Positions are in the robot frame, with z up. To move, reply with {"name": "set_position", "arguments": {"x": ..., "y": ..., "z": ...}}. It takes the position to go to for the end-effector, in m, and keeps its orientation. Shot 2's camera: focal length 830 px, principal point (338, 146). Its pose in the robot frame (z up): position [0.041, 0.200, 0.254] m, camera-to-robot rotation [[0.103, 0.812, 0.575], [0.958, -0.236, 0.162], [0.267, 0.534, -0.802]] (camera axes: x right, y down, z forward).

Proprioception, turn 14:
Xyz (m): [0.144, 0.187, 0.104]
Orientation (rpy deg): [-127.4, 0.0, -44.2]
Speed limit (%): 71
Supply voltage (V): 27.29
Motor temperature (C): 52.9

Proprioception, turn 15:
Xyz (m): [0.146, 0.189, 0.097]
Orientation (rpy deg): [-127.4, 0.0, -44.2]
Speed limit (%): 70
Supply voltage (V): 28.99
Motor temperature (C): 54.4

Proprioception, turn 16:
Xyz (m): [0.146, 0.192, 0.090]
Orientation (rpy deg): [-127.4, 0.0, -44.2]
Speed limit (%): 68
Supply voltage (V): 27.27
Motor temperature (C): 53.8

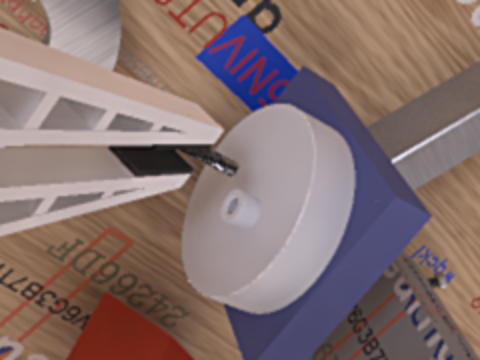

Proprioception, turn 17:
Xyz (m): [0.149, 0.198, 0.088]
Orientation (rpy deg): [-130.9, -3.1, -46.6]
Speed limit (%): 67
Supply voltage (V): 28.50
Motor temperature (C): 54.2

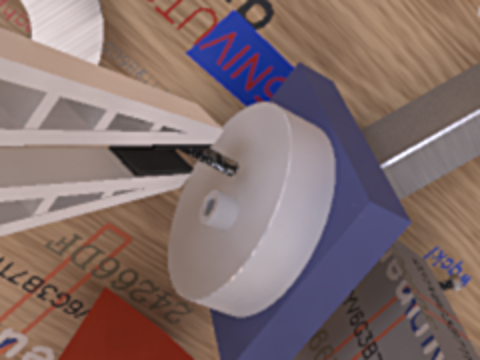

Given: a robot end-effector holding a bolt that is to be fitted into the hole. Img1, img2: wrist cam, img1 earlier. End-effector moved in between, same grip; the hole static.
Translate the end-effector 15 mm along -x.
{"name": "set_position", "arguments": {"x": 0.134, "y": 0.198, "z": 0.088}}
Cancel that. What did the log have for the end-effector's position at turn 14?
[0.144, 0.187, 0.104]
